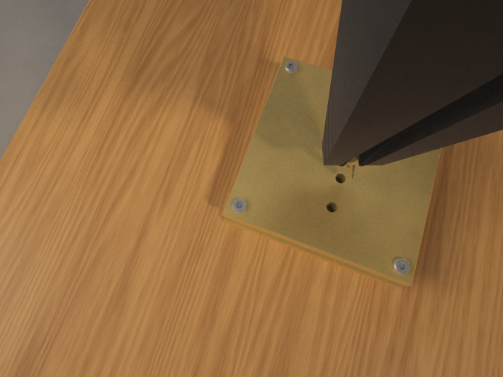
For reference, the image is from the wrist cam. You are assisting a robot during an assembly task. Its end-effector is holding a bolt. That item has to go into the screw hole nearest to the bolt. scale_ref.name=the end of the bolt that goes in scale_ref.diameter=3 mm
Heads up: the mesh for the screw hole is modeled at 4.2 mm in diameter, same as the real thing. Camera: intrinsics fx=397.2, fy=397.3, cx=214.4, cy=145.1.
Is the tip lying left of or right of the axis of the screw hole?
Right

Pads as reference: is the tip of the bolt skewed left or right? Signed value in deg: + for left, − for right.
-16
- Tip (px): [350, 175]

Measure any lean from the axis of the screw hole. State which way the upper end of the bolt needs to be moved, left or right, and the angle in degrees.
Right, 13 degrees

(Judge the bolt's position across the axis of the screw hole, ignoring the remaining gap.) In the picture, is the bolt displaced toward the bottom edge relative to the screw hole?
Yes

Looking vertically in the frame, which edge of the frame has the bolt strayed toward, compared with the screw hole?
The bottom edge
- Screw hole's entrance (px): [340, 178]
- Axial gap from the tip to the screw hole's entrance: 8.5 mm
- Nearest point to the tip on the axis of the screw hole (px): [345, 172]

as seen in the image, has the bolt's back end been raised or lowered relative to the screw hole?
it's been raised.

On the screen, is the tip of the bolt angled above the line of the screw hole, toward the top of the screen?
No
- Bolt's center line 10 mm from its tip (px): [350, 167]
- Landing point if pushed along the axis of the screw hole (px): [344, 181]
